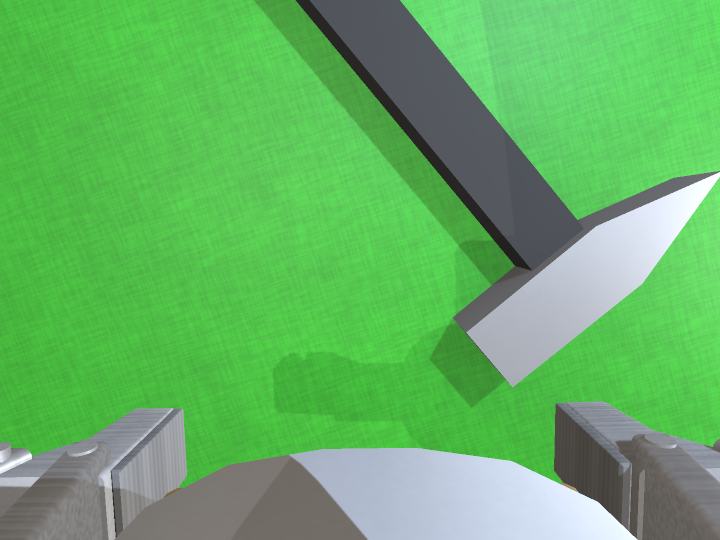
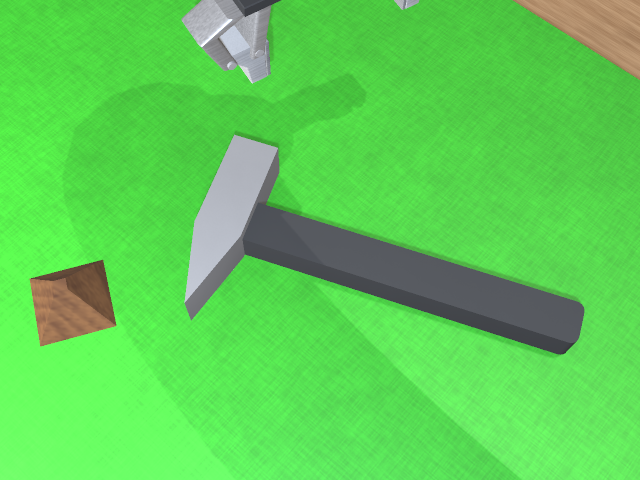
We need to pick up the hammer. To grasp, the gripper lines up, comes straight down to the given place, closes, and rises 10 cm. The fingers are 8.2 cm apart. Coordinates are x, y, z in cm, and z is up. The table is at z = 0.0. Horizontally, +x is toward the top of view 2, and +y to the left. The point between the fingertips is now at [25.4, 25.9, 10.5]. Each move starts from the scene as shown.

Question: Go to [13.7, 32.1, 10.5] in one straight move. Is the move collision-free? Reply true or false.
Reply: true

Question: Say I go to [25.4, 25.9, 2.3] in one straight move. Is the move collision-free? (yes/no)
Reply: no

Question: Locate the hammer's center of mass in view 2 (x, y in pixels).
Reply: [249, 220]

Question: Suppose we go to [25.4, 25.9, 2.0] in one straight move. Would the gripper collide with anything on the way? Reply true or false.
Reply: true
